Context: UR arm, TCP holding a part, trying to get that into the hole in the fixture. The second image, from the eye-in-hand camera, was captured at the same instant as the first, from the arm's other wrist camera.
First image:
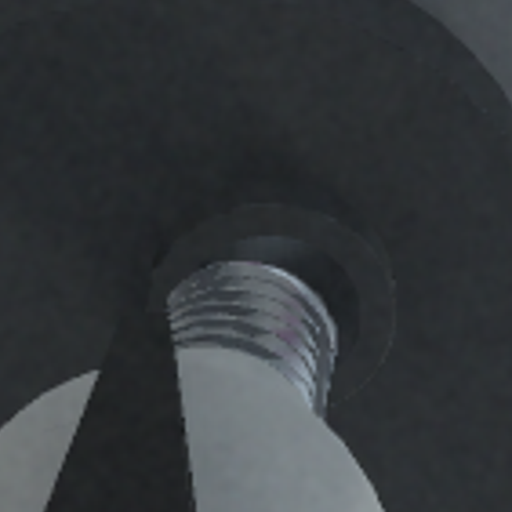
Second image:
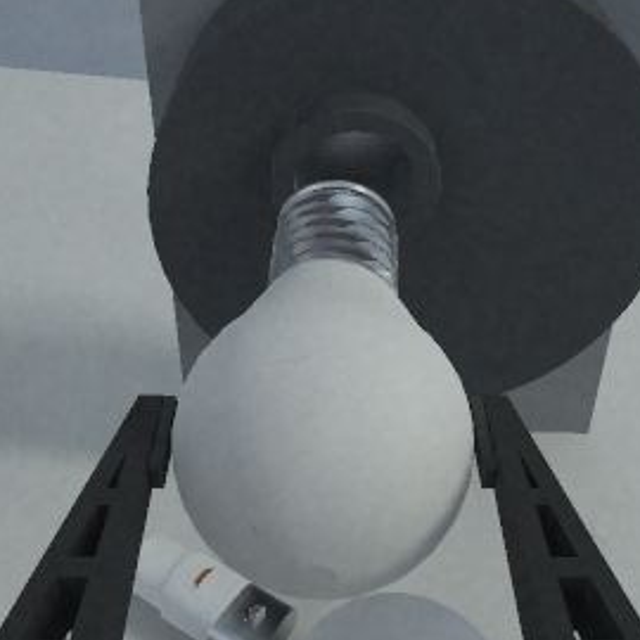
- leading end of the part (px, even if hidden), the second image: (336, 224)
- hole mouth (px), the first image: (270, 317)
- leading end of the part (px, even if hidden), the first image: (248, 335)
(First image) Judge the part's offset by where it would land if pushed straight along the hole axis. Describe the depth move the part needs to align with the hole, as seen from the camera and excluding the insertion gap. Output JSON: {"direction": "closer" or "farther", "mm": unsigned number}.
{"direction": "farther", "mm": 3.6}
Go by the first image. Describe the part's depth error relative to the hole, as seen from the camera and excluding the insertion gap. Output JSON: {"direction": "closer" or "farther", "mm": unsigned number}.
{"direction": "closer", "mm": 3.6}
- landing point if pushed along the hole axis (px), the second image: (337, 196)
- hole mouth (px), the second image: (355, 187)
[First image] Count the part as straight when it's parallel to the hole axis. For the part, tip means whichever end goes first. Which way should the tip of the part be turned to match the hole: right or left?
Left
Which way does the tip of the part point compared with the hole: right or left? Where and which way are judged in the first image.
Right
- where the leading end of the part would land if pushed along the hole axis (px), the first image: (251, 295)
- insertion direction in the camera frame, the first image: [0.07, -0.49, 0.87]
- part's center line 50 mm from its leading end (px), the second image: (324, 409)
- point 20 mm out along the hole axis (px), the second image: (356, 236)
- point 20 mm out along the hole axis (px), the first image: (267, 389)
